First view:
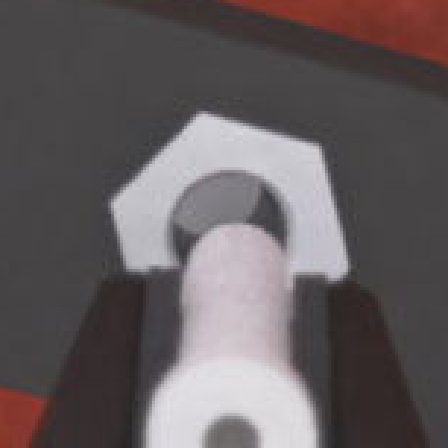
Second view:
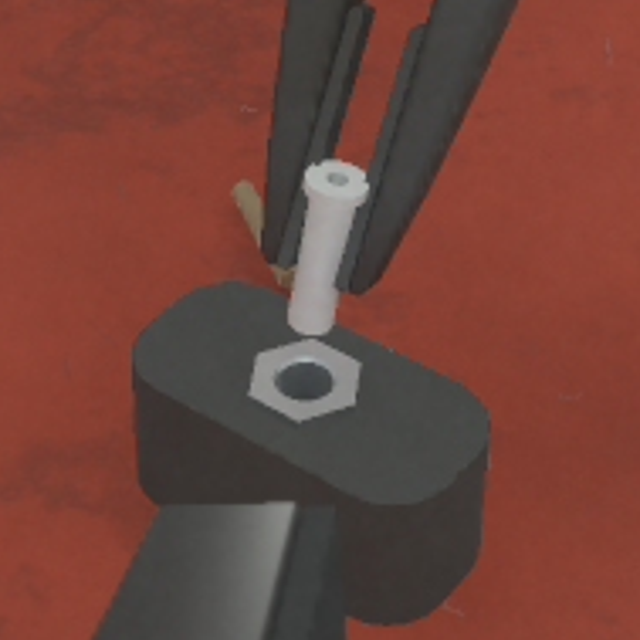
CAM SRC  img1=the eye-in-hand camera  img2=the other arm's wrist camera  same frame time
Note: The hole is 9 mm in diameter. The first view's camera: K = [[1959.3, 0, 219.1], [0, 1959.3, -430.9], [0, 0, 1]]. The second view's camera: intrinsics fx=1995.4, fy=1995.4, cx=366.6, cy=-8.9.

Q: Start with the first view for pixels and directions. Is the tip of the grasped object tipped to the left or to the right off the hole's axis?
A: right
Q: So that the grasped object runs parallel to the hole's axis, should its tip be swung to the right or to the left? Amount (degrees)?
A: left, 6 deg
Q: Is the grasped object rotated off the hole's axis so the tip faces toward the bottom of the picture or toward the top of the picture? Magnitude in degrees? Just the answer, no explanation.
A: up, 5 deg
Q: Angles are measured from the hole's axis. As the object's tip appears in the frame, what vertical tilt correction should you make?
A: Tip tilted down
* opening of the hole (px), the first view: [230, 236]
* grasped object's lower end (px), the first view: [237, 274]
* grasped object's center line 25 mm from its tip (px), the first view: [232, 429]
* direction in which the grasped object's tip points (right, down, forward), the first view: [0.02, 0.00, 1.00]
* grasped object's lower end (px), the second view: [310, 320]
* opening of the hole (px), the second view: [305, 378]
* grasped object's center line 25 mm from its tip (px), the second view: [335, 188]
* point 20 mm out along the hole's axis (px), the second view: [307, 281]
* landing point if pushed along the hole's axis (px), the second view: [308, 381]
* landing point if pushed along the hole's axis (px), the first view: [221, 231]
